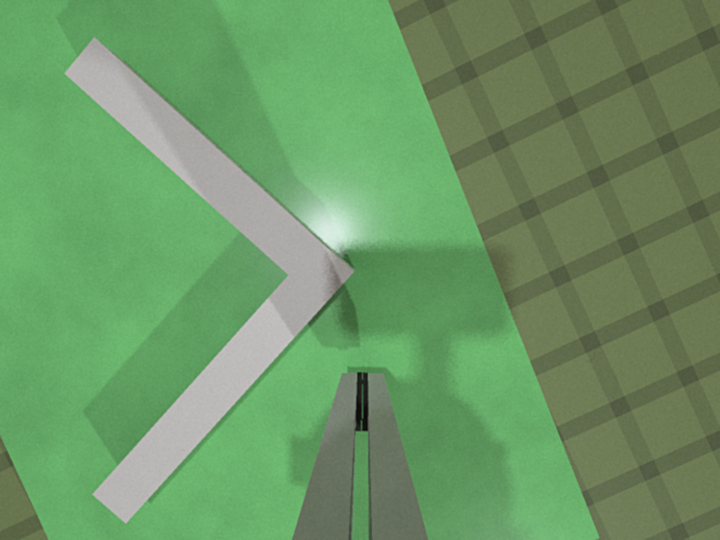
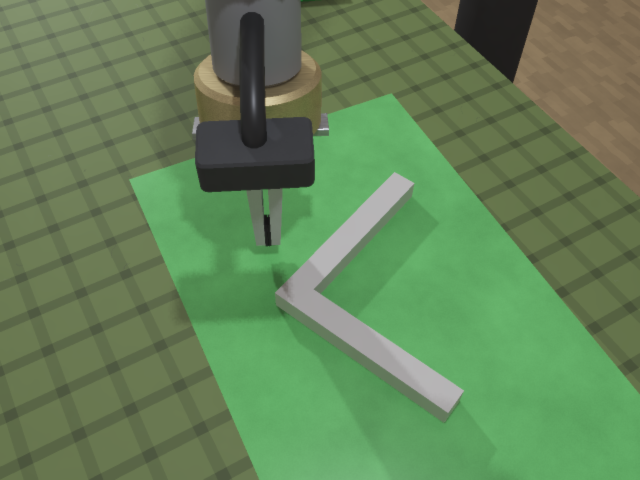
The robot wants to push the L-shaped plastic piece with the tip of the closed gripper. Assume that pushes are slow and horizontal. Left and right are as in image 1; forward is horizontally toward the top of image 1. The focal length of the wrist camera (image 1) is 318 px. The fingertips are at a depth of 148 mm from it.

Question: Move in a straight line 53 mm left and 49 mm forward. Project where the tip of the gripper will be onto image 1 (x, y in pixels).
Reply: [246, 279]

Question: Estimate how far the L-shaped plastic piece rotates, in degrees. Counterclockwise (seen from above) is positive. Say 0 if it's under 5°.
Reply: 10
